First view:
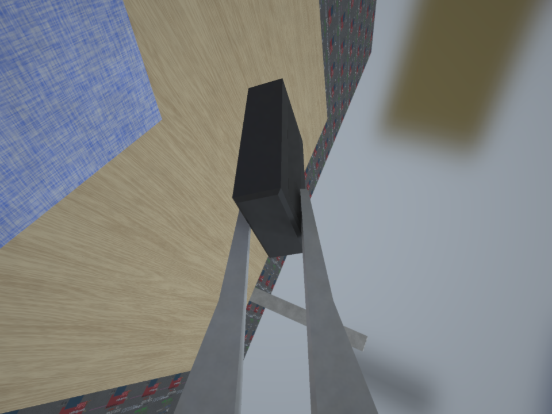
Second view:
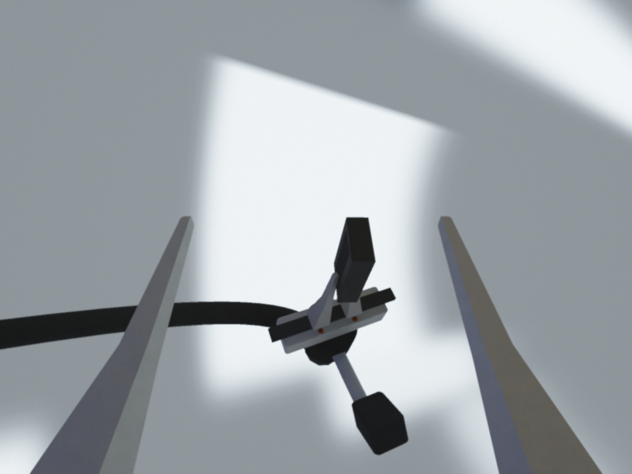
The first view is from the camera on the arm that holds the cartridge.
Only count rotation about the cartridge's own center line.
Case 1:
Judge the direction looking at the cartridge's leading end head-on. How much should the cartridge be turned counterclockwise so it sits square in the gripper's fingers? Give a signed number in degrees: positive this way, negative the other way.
18
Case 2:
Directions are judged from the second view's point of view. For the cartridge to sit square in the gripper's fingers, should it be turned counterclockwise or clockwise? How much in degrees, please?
18° counterclockwise
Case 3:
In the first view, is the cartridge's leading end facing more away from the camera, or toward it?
Away
